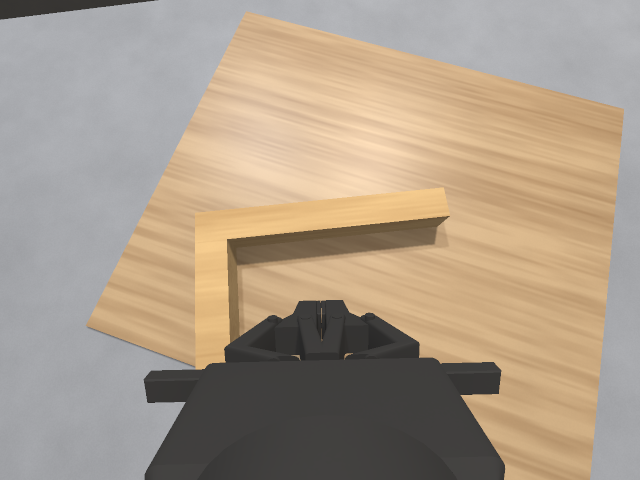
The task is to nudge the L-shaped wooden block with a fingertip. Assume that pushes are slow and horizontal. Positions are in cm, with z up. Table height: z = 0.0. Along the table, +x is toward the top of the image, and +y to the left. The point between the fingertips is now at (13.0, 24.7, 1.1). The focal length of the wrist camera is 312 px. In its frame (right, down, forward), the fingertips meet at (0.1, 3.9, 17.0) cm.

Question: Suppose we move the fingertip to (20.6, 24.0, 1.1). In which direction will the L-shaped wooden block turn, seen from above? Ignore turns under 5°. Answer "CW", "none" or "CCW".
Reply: CCW

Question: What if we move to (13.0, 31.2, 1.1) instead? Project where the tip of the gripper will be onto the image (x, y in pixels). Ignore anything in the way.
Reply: (202, 312)

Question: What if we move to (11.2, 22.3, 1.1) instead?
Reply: (366, 346)

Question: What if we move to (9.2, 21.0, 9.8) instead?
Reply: (474, 461)

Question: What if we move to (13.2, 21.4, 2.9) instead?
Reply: (389, 307)
